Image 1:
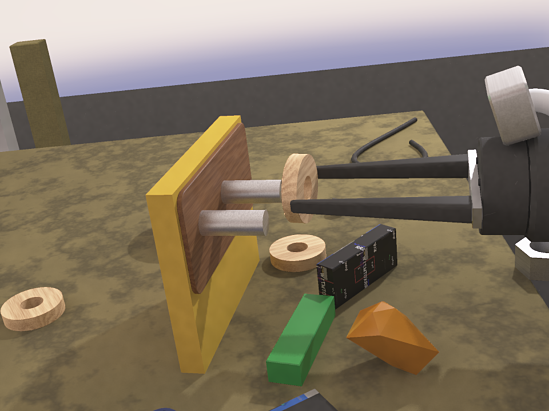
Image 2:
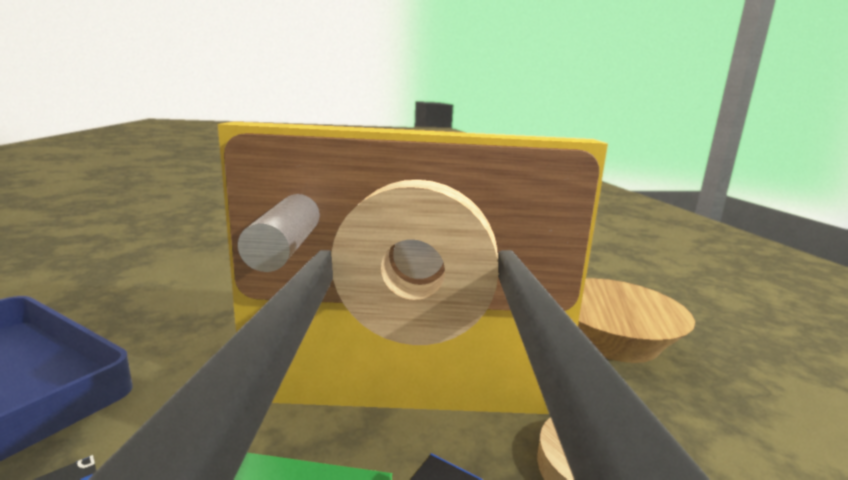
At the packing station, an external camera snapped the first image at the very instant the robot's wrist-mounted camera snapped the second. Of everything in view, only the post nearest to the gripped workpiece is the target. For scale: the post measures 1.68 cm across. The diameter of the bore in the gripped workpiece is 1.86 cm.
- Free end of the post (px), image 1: (282, 191)
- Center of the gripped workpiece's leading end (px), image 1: (292, 188)
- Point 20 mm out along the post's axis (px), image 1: (309, 191)
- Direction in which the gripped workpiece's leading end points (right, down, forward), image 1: [-0.93, -0.04, 0.35]
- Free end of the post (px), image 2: (418, 255)
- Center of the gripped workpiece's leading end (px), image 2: (418, 257)
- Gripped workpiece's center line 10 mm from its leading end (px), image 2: (413, 268)
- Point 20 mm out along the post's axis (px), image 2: (417, 279)
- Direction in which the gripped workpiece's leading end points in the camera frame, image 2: [0.13, -0.29, 0.95]
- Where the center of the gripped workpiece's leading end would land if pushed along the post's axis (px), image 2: (418, 248)
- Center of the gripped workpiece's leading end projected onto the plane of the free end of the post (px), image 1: (281, 188)
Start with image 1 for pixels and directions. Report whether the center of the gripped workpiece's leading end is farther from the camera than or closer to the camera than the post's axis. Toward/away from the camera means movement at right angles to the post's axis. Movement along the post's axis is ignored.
Closer
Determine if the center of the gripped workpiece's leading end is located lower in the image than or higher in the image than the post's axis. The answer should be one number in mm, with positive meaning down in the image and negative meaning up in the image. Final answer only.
-2.1
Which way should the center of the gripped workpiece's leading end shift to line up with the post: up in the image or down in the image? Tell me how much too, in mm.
Down, 2.1 mm
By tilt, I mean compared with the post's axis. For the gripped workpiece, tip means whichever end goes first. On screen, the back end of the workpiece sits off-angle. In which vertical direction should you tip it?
Up
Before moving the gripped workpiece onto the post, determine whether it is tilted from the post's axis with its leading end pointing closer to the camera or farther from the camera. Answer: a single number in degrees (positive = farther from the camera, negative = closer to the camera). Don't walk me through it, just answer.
7
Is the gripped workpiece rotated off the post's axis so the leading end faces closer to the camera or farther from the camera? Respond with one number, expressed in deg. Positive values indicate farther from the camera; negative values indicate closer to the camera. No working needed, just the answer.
7
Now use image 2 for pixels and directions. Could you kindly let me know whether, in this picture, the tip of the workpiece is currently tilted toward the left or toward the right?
The tip is tilted toward the right.
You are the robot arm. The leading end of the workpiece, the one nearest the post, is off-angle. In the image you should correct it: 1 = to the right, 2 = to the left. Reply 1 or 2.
2
